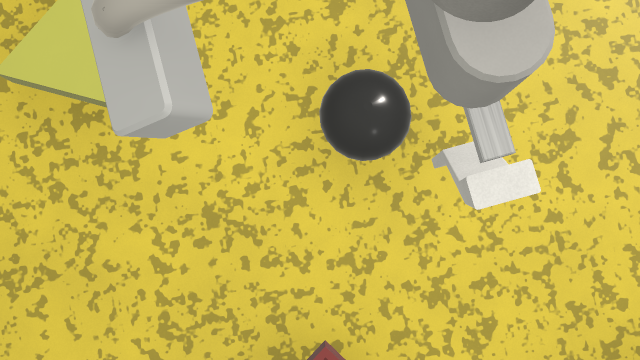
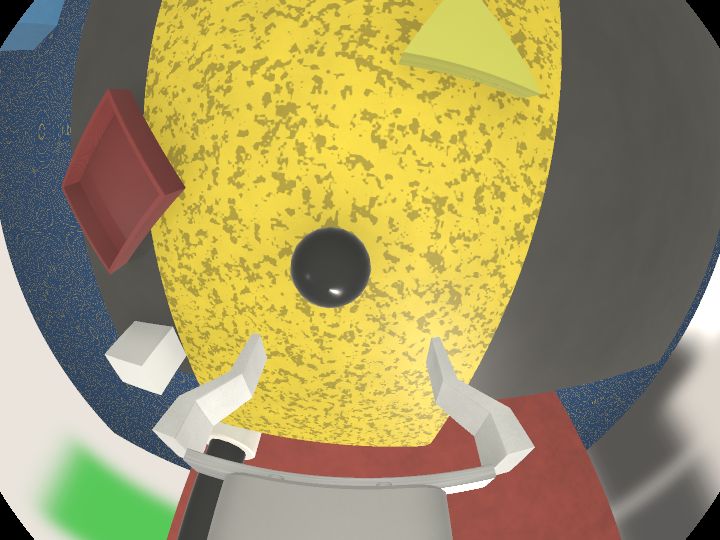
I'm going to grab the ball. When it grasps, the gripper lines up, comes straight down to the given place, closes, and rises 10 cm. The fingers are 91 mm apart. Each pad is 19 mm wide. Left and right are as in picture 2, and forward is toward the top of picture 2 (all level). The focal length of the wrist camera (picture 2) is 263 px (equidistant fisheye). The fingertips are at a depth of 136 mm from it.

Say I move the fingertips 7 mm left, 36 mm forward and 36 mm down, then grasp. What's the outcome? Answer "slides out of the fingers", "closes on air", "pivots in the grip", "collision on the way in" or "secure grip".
secure grip
